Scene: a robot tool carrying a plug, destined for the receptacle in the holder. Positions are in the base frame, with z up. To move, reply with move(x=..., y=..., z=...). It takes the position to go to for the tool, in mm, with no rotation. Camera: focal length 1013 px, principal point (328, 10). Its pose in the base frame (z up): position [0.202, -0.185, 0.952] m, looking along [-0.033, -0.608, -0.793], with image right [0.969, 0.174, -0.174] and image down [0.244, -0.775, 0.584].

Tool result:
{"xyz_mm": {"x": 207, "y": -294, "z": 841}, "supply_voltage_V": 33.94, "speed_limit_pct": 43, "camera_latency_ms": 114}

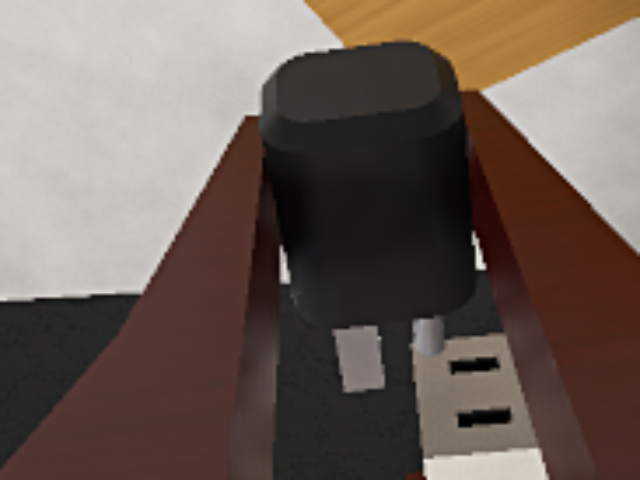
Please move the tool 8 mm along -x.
move(x=199, y=-294, z=841)
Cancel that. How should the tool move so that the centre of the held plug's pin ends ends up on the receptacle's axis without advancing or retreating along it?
move(x=224, y=-288, z=838)
